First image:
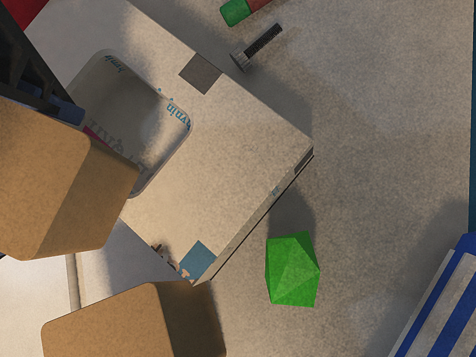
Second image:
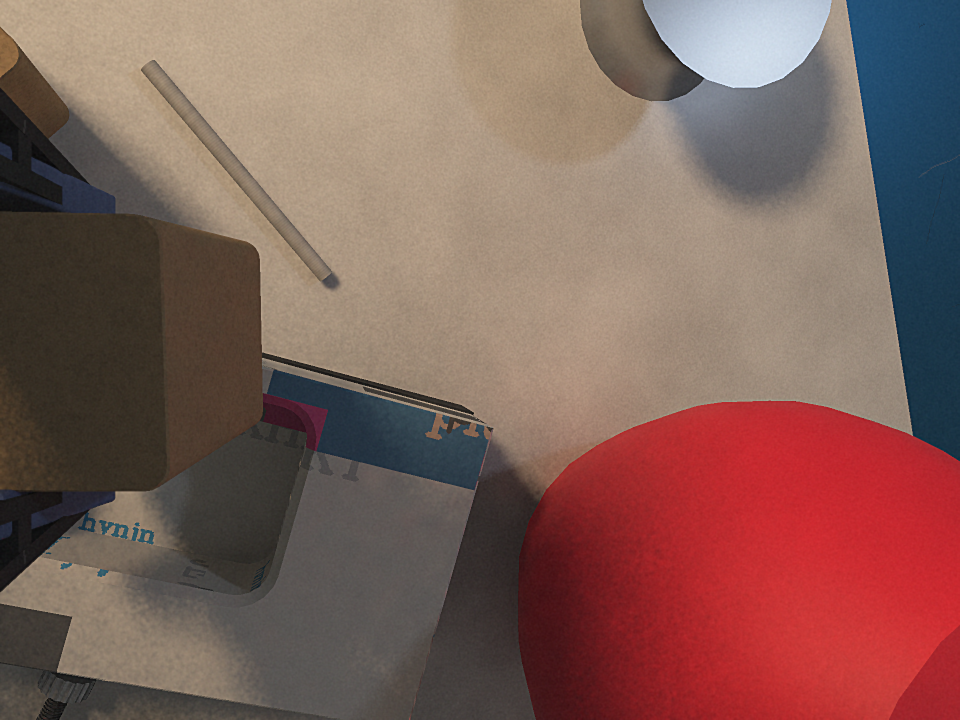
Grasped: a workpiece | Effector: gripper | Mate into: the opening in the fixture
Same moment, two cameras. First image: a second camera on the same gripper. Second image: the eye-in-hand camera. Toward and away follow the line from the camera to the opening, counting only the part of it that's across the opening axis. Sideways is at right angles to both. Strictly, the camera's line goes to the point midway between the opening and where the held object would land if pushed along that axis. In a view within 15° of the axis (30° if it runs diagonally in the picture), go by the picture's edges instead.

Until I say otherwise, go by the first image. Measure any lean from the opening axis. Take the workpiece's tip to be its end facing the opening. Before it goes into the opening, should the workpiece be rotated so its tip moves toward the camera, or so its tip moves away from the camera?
It should be rotated so its tip moves toward the camera.
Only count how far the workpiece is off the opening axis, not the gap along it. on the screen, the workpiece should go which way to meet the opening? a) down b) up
b
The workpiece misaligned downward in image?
Yes
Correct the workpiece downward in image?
No
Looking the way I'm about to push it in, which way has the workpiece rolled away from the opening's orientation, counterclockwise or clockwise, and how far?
Counterclockwise, 16°.
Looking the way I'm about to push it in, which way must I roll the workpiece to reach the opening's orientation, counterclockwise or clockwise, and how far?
Clockwise, 16°.
